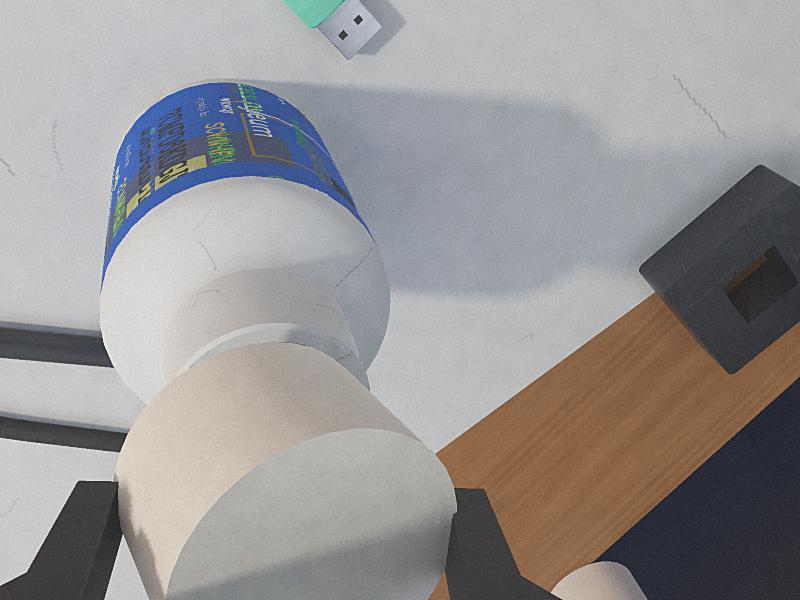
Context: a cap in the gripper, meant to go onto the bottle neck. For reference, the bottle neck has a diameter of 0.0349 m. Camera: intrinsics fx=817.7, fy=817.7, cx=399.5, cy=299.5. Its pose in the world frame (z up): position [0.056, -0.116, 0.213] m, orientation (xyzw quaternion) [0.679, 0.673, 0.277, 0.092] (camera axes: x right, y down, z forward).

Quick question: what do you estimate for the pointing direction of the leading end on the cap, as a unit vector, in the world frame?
[0.11, -0.26, -0.96]
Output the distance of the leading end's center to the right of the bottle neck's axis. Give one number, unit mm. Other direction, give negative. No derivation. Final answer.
-5
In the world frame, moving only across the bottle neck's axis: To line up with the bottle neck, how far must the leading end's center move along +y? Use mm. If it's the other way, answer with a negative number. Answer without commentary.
5
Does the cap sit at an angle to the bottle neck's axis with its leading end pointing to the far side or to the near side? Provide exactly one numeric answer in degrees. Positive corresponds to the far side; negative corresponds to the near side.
5
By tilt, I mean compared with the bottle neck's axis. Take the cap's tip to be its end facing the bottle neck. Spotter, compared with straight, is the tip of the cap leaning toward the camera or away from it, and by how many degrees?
Away from the camera, 5°
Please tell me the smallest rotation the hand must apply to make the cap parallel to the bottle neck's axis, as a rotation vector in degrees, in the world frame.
[15, 6, 0]
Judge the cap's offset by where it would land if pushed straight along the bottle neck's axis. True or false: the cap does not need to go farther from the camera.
False
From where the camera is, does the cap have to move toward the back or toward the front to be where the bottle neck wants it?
back
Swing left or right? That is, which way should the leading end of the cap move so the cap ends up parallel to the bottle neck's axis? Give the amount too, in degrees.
Right, 16°
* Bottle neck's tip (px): (270, 412)
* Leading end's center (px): (250, 463)
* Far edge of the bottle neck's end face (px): (282, 484)
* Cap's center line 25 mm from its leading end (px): (319, 563)
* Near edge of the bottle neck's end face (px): (257, 330)
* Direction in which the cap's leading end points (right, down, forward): [-0.50, -0.36, 0.79]
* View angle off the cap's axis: 39°
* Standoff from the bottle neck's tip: 13 mm
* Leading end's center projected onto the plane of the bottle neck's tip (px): (242, 411)
